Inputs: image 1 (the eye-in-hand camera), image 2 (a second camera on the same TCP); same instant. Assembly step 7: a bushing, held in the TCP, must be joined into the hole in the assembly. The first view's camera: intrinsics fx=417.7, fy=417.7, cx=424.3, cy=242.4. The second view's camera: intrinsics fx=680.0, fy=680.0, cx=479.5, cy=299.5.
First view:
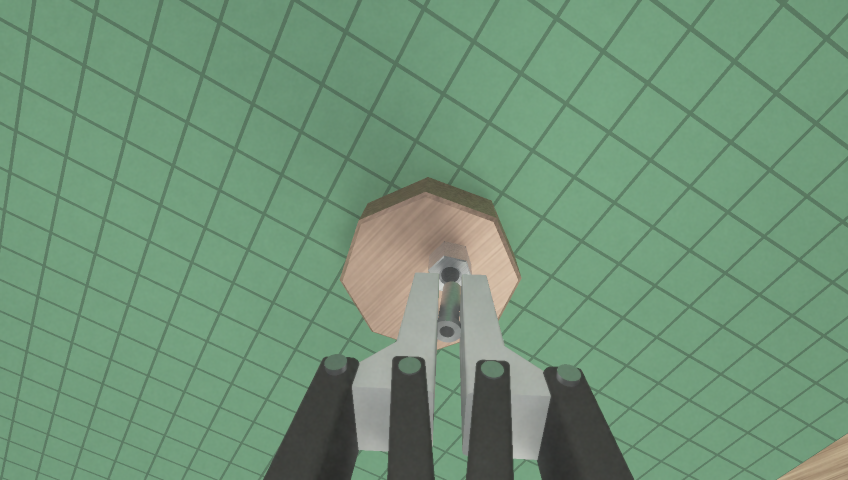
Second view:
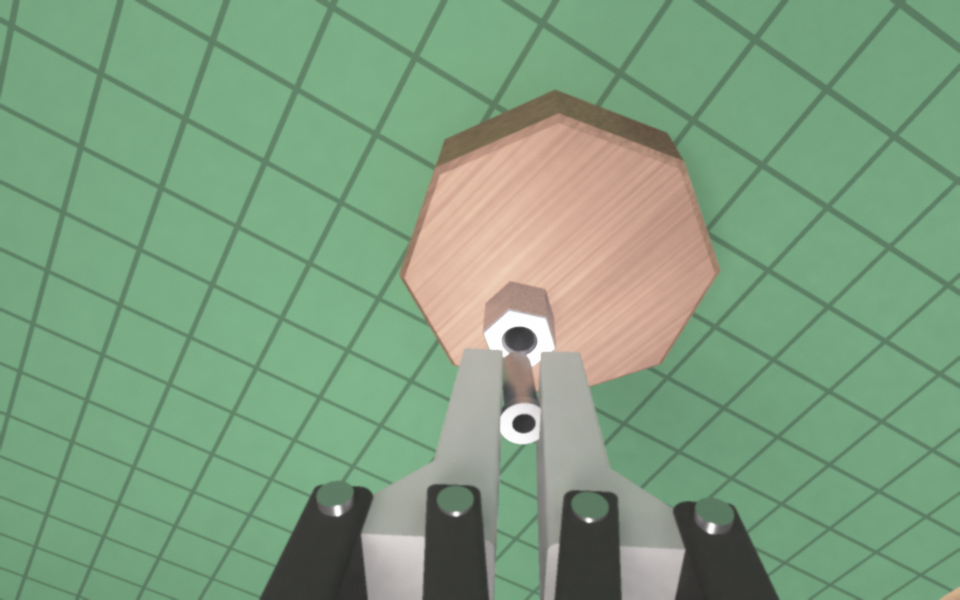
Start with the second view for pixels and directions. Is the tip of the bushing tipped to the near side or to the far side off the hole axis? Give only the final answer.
far side
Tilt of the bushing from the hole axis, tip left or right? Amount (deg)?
4° left
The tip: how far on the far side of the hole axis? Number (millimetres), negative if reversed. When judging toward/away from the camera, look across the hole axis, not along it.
0
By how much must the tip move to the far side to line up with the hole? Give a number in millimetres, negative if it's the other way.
0
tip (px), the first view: (452, 289)
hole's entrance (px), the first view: (450, 276)
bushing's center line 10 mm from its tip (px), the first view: (449, 309)
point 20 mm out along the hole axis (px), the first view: (450, 309)
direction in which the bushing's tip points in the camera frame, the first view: [0.13, -0.52, 0.85]
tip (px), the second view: (516, 365)
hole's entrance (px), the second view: (519, 341)
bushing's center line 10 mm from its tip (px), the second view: (519, 393)
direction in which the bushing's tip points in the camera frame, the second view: [-0.02, -0.42, 0.91]
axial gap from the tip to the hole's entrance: 8 mm
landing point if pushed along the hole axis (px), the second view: (516, 340)
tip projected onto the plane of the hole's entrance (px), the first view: (452, 276)
